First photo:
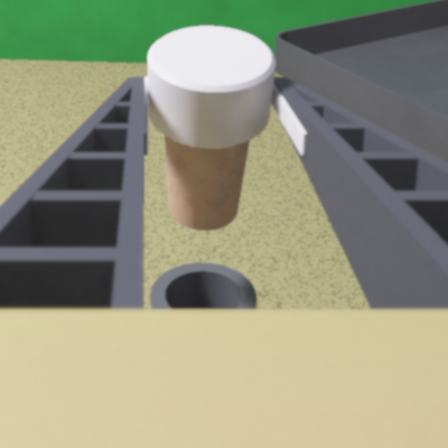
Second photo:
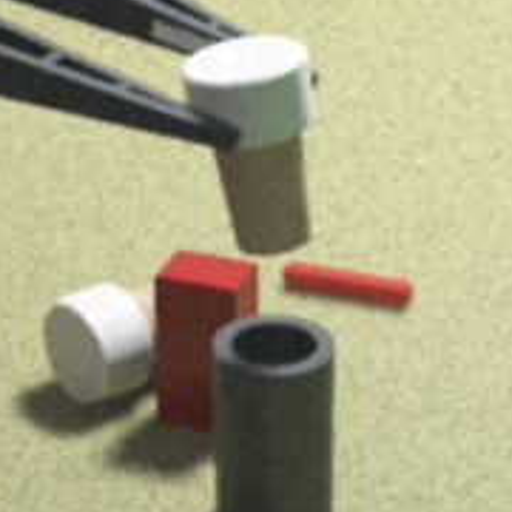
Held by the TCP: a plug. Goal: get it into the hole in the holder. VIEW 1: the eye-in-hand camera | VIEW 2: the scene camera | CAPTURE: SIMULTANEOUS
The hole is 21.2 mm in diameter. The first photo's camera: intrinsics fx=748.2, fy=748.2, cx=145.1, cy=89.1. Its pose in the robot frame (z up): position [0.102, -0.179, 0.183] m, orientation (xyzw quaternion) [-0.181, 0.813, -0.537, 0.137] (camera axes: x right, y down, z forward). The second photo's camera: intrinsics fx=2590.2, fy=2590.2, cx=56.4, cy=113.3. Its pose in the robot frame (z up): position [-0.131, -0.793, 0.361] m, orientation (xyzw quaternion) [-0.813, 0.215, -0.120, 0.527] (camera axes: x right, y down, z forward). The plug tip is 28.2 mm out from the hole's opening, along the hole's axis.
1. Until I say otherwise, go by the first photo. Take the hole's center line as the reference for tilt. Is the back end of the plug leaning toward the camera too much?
Yes

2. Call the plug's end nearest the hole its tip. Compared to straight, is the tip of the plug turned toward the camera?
No
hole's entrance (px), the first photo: [203, 294]
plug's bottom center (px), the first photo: [203, 206]
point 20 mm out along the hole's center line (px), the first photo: [203, 233]
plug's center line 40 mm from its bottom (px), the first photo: [210, 76]
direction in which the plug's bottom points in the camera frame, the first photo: [0.00, 0.84, 0.54]
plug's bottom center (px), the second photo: [274, 240]
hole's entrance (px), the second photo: [274, 344]
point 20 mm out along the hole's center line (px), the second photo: [274, 270]
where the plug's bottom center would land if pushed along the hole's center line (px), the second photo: [274, 344]
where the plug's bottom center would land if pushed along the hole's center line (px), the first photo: [203, 294]
